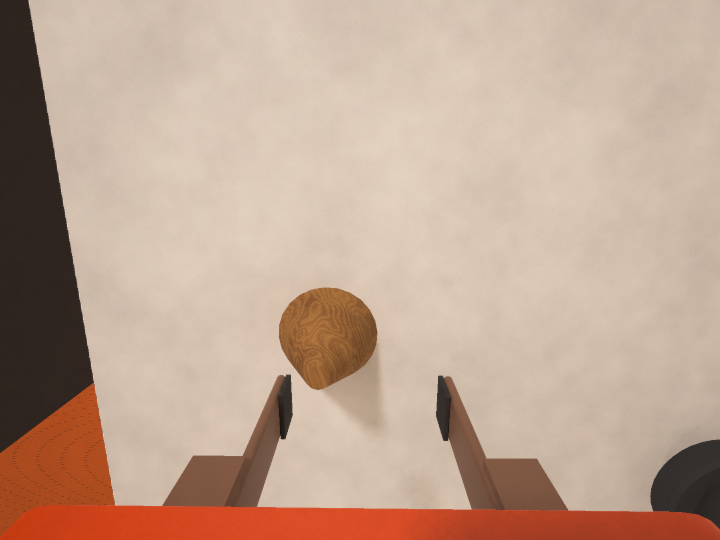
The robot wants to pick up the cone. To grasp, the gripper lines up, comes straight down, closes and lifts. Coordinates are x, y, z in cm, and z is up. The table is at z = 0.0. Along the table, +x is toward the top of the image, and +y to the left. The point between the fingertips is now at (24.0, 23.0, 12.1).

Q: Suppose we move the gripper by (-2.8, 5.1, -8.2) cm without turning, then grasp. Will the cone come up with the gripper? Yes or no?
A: No

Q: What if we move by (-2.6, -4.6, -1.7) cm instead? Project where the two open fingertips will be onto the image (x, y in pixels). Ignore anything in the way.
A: (406, 426) and (532, 427)

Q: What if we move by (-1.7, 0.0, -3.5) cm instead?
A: (307, 385) and (421, 386)

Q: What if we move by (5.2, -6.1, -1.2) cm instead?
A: (452, 256) and (600, 256)

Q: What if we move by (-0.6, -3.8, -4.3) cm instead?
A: (386, 356) and (498, 357)

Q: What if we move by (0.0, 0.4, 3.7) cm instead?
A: (252, 466) and (445, 468)

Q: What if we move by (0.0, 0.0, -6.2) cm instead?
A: (313, 330) and (415, 331)
